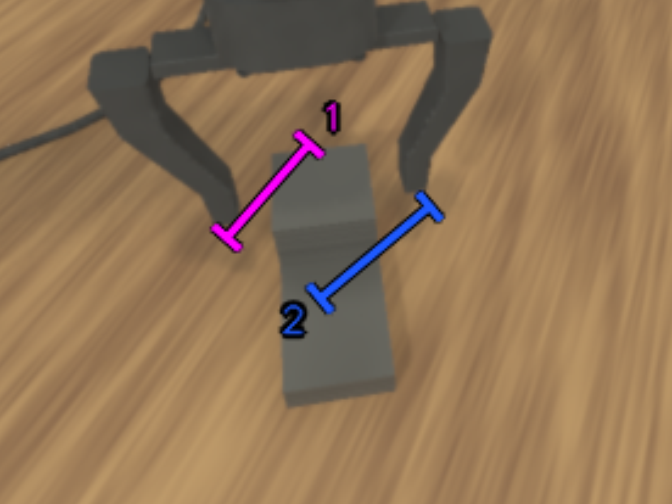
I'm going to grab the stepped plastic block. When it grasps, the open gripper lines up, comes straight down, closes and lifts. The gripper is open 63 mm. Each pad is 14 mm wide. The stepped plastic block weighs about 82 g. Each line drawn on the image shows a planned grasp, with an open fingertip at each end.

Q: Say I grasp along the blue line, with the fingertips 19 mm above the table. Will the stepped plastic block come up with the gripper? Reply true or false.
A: false
